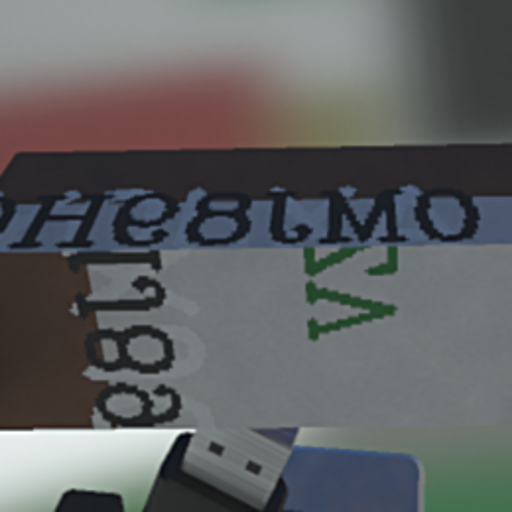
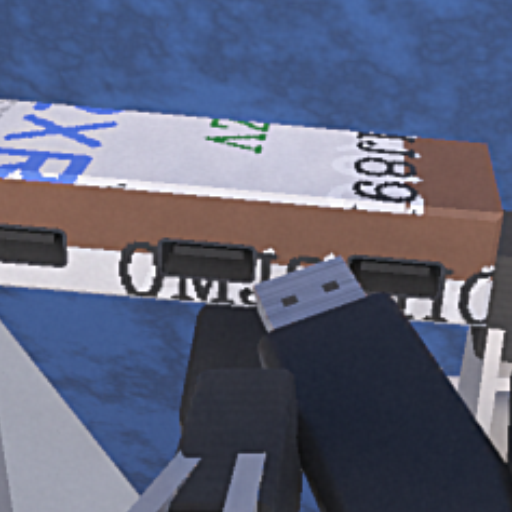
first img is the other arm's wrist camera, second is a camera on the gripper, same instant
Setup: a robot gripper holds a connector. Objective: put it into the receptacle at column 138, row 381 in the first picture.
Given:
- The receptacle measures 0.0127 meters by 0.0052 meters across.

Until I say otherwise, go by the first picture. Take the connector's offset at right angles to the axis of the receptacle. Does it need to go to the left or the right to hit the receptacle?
left
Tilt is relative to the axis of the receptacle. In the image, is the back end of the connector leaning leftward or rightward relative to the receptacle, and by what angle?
Leftward, 21°
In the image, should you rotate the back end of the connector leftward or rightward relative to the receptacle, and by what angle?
Rightward, 21°
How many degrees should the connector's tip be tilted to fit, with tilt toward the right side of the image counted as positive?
-21°
